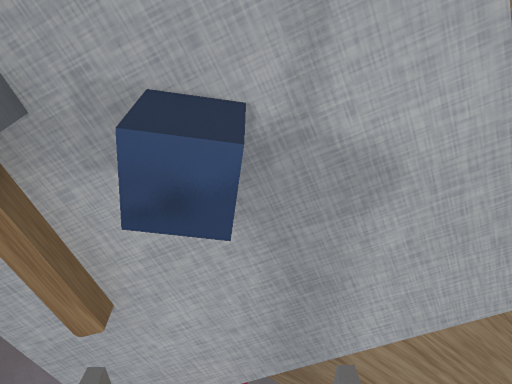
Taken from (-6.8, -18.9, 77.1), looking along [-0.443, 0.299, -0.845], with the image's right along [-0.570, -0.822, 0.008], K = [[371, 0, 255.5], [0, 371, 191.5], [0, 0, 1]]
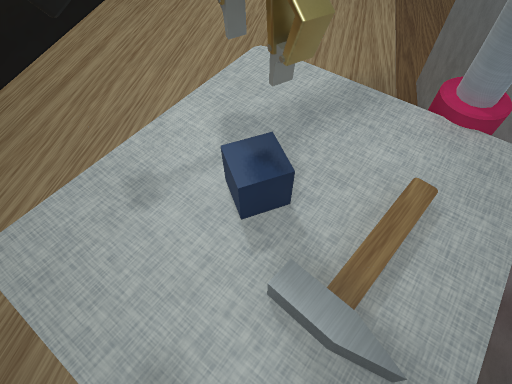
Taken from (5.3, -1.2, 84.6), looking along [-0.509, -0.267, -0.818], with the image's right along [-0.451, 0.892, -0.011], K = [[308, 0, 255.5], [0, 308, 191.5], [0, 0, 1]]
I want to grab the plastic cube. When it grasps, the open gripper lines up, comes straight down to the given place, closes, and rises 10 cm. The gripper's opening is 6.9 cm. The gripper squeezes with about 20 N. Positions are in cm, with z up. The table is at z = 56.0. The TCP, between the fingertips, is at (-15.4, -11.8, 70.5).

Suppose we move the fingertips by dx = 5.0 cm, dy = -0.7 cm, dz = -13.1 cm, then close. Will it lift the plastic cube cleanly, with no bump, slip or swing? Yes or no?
Yes

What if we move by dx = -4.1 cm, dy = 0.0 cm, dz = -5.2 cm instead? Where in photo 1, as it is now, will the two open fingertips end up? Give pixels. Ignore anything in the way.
(210, 317) and (354, 316)

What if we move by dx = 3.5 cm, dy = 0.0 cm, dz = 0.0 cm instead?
(14, 323) and (271, 321)

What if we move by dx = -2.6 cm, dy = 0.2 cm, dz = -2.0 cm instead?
(173, 366) and (351, 365)
